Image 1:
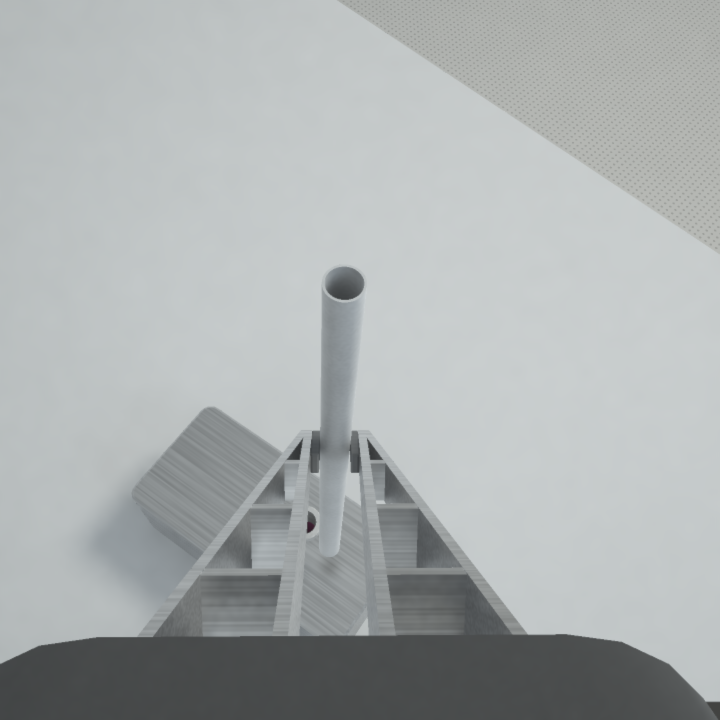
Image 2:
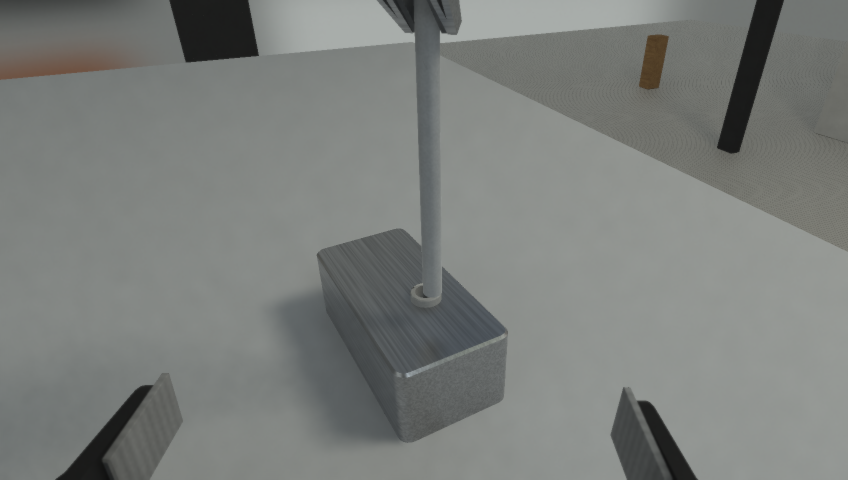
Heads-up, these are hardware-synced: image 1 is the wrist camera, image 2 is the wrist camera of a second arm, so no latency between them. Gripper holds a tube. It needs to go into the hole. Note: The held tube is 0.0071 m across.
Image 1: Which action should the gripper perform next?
Shift the tube 8.2 mm left and 12.7 mm farther from the camera. Then slide it straight in.
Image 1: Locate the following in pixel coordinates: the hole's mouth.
(304, 522)
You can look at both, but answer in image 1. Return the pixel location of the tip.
(329, 546)
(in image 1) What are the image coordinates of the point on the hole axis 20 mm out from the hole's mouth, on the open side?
(302, 505)
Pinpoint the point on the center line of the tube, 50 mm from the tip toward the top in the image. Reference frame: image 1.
(331, 503)
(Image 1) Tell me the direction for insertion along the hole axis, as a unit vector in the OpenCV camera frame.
[-0.03, 0.48, 0.88]
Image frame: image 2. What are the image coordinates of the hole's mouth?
(425, 291)
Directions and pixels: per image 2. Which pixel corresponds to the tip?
(432, 291)
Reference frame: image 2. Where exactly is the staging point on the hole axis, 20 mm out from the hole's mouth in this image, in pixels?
(423, 249)
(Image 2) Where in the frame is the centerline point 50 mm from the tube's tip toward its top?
(429, 167)
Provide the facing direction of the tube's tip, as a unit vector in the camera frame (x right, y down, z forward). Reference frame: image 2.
[0.02, 0.85, 0.52]
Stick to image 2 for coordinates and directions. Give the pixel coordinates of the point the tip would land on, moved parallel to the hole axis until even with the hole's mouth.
(433, 314)
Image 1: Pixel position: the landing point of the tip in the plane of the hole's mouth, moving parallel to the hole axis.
(329, 554)
